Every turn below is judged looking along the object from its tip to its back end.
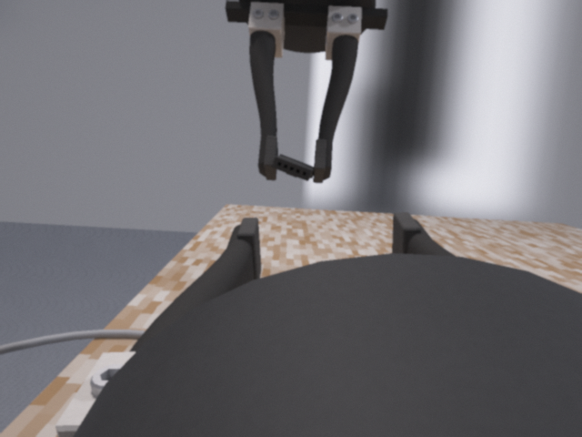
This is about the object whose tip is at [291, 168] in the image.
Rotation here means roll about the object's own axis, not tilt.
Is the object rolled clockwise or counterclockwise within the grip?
Clockwise
